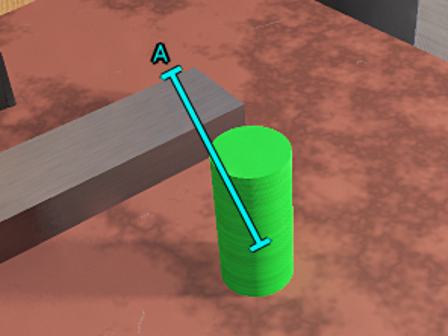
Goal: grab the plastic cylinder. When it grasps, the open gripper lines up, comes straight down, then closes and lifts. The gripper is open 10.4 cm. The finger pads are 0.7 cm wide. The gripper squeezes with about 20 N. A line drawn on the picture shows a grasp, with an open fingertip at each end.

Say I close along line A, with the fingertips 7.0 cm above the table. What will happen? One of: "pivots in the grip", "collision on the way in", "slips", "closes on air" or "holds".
closes on air
